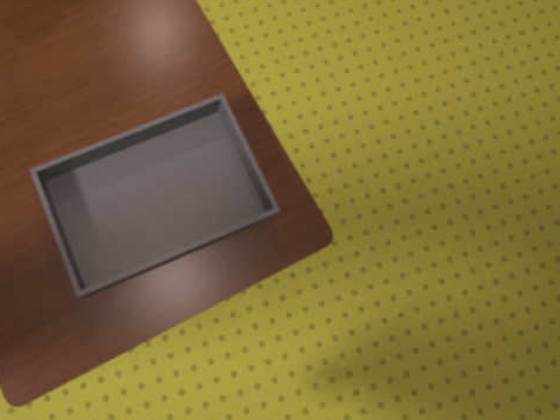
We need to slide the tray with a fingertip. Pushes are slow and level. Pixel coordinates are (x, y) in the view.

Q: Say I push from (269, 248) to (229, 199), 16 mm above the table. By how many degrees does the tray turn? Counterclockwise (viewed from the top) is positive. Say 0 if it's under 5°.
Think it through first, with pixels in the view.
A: In the view, it goes mostly up.
The center of mass is at (155, 196).
The push's line passes right of the center of mass.
Pushing up, right of the center of mass, turns it counterclockwise.
Answer: 15
